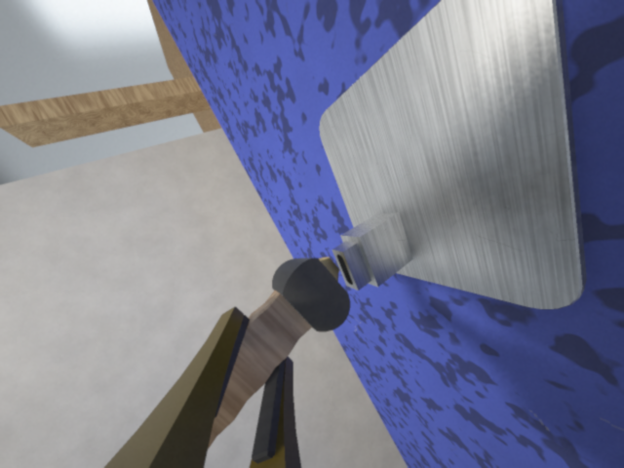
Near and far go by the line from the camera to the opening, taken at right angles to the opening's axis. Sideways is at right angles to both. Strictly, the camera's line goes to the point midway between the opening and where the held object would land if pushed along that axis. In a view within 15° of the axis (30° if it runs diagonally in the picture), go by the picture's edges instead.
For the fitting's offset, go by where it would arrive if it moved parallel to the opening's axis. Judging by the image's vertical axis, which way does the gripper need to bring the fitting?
Down
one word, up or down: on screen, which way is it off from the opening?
up
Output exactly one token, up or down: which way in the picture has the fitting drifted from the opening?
up
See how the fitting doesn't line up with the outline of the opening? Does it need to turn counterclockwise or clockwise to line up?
clockwise
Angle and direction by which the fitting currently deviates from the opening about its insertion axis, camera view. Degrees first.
10° counterclockwise
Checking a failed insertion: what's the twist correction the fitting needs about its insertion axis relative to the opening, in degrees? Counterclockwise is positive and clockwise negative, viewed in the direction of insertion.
-10°
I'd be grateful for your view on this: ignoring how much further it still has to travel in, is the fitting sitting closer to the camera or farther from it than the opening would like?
farther
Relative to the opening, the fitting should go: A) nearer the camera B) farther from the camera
A
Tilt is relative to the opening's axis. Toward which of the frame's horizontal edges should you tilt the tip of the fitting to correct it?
Toward the bottom edge
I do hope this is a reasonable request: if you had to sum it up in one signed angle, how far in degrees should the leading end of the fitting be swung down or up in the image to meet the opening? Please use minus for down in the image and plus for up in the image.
-13°
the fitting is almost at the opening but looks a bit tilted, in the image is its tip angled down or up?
its tip is angled up.
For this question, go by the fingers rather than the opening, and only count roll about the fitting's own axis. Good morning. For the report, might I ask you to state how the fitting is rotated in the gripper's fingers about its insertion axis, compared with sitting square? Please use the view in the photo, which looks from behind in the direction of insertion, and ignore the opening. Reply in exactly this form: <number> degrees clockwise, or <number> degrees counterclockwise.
10 degrees counterclockwise
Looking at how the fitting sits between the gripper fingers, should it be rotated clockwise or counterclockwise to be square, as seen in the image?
Clockwise
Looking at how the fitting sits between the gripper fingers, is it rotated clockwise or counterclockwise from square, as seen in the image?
Counterclockwise
